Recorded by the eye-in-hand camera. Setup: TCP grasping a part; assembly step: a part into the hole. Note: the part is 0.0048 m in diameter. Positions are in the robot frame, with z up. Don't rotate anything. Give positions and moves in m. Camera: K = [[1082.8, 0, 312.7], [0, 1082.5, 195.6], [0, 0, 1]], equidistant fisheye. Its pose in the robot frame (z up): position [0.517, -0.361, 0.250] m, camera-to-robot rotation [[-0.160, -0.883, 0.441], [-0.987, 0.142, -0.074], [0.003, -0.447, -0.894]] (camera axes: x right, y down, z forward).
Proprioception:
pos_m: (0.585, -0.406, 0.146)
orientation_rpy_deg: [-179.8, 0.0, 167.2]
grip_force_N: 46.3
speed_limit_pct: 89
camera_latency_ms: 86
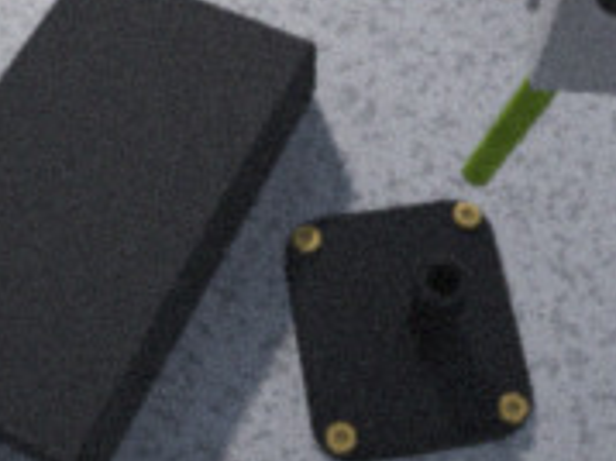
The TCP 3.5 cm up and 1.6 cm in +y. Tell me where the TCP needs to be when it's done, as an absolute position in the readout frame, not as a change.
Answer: (0.585, -0.390, 0.181)
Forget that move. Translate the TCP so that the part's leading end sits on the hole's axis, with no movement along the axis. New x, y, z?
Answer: (0.584, -0.405, 0.146)
